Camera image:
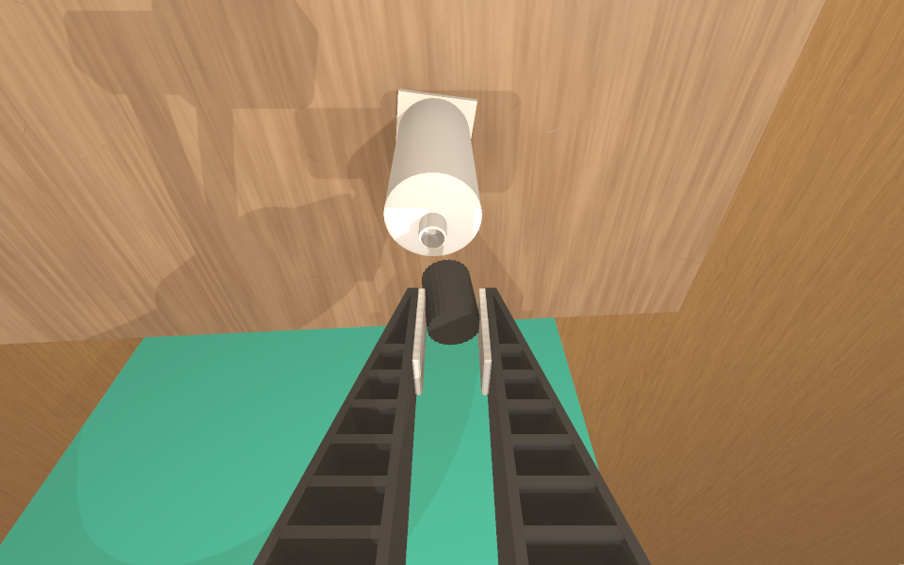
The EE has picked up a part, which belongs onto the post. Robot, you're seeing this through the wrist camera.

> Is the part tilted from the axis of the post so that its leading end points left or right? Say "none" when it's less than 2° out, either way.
Left
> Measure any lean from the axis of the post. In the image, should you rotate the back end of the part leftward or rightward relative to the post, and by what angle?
Leftward, 6°
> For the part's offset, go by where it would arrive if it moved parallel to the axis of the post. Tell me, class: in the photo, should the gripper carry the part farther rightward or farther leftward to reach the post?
It should carry it farther leftward.
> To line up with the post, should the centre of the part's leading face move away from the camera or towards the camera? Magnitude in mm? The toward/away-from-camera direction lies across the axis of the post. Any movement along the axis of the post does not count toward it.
Towards, 2.9 mm
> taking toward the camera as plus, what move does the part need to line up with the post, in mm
+2.9 mm
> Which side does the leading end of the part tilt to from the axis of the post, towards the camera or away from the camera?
Towards
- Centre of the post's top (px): (432, 238)
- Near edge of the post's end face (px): (432, 226)
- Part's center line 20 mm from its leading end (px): (453, 321)
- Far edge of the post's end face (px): (433, 250)
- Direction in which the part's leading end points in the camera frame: [-0.13, -0.69, 0.71]
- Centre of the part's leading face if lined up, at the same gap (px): (432, 271)
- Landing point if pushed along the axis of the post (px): (444, 244)
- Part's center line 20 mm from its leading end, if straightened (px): (446, 320)
